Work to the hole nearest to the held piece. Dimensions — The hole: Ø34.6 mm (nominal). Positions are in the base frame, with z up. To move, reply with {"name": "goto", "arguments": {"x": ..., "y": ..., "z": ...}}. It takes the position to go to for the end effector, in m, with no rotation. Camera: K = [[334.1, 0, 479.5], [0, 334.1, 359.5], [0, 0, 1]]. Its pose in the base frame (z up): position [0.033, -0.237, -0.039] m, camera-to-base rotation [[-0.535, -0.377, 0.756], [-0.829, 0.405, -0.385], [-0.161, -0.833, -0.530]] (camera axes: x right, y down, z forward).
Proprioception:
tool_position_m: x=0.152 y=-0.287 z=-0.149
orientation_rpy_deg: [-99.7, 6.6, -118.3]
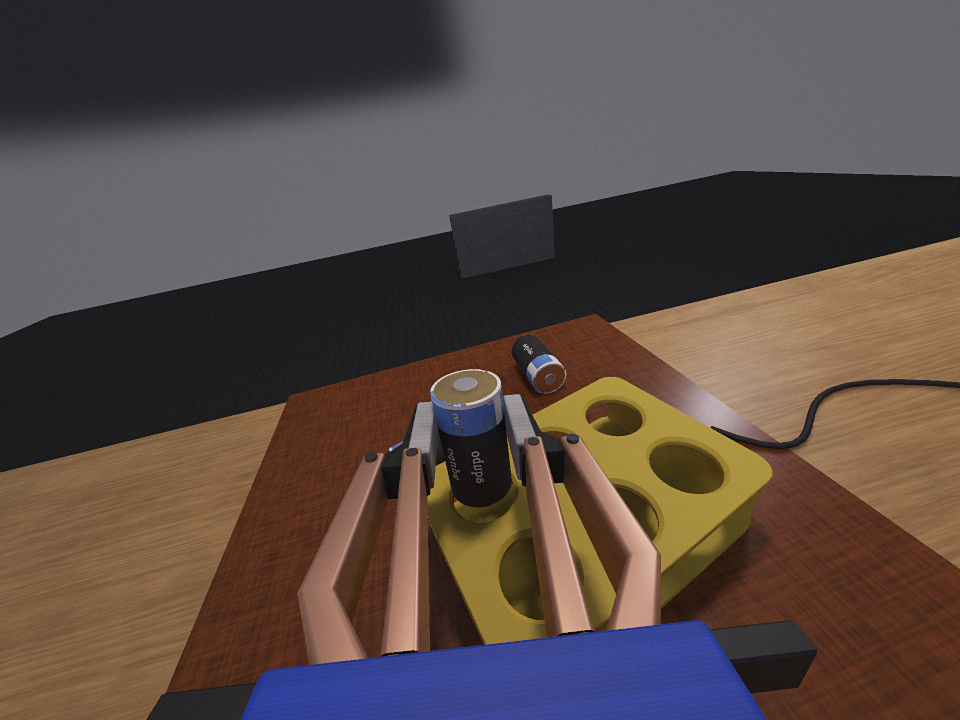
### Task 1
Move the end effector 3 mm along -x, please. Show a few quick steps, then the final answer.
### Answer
Now at x=0.152 y=-0.287 z=-0.149
Move by x=-0.003 y=0.000 z=0.000
x: 0.152 - 0.003 = 0.149
y: -0.287 + 0.000 = -0.287
z: -0.149 + 0.000 = -0.149
So: {"name": "goto", "arguments": {"x": 0.149, "y": -0.287, "z": -0.149}}
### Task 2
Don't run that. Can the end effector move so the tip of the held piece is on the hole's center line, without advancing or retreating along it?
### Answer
{"name": "goto", "arguments": {"x": 0.151, "y": -0.286, "z": -0.149}}
